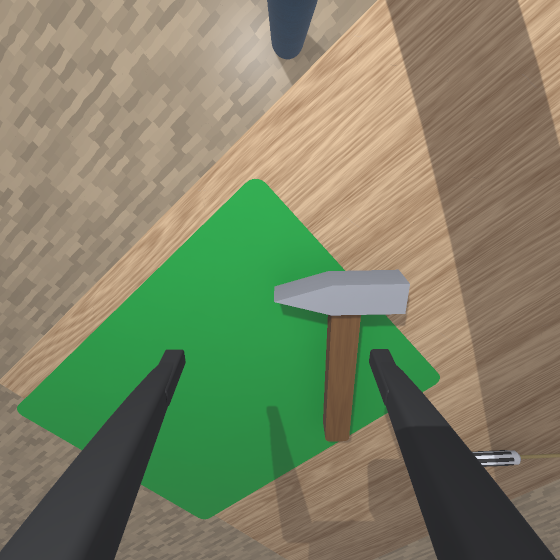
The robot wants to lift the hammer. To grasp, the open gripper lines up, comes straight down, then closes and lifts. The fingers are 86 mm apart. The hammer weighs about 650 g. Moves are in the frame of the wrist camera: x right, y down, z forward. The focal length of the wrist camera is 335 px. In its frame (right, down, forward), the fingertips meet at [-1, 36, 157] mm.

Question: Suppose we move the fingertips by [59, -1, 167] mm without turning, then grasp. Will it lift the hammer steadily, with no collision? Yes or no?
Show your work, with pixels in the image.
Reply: Open fingertips: [295, 316] and [384, 316]
Their height above the table: 2 mm
Way in: clear.
The fingers overlap it by 20 mm from their tips.
Width at the pads: 26 mm
Once gripped, the pads press on it head-on.
Weight: about 650 g
Center of mass: [349, 300], 24 mm horizontally from the middle of where it's gripped
The pads can hold that.
Answer: Yes

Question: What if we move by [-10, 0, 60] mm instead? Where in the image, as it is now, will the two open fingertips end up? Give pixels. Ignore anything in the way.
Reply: [196, 335] and [329, 335]

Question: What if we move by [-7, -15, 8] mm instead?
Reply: [176, 321] and [351, 321]

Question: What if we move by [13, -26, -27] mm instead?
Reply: [199, 305] and [422, 305]

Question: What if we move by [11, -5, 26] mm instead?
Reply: [219, 336] and [376, 336]
